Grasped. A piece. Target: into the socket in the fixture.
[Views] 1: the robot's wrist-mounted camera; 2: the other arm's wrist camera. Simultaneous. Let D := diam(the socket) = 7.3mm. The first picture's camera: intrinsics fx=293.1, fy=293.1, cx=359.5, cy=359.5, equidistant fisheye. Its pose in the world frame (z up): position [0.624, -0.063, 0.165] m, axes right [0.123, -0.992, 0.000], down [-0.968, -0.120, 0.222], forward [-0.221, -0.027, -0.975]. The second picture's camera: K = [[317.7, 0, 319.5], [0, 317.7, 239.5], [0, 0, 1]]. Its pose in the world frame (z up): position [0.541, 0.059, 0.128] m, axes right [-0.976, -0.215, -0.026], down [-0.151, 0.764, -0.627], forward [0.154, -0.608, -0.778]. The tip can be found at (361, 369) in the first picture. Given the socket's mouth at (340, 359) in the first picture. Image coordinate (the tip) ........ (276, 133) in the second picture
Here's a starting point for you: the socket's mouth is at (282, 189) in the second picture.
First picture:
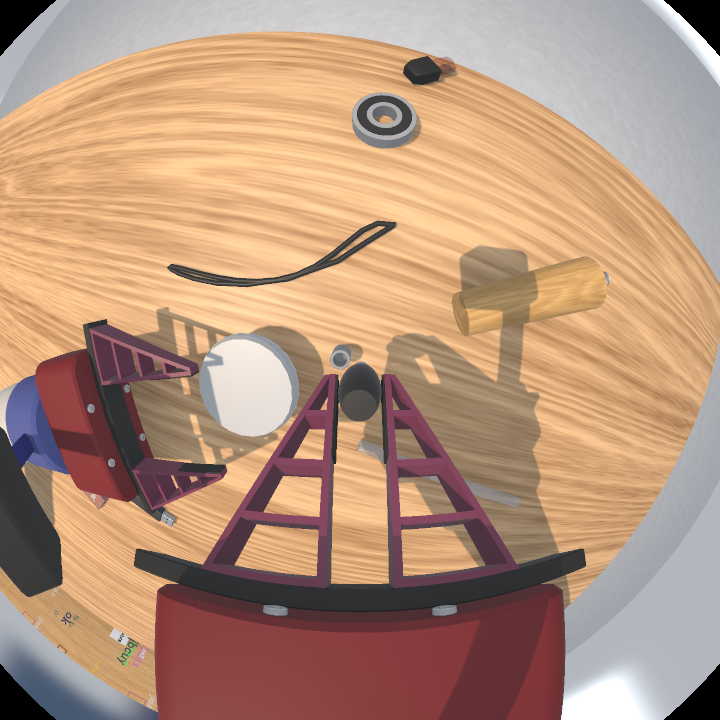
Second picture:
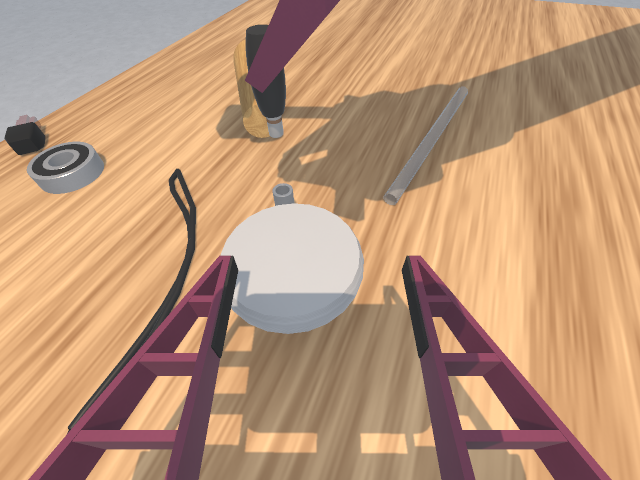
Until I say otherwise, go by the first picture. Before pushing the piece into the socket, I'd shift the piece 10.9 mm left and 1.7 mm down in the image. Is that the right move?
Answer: Yes. It's already straight, so go ahead.
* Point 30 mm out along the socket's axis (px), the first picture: (335, 375)
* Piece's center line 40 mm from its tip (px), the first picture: (359, 401)
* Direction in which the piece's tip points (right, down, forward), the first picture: [0.02, -0.22, 0.98]
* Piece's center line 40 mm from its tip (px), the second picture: (261, 40)
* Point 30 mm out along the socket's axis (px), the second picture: (274, 138)
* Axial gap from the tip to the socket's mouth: 25.4 mm
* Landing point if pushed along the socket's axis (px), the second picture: (282, 175)
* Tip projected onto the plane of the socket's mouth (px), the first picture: (360, 356)
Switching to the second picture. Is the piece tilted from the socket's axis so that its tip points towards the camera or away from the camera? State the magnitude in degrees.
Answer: Away, 1°
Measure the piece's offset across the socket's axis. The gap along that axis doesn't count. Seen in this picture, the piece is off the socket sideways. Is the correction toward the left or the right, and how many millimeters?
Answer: Toward the left, 1.2 mm
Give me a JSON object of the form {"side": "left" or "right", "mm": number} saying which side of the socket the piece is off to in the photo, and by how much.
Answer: {"side": "right", "mm": 1.2}
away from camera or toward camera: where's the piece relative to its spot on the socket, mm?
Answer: away from camera, 10.9 mm
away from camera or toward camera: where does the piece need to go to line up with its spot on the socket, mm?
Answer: toward camera, 10.9 mm
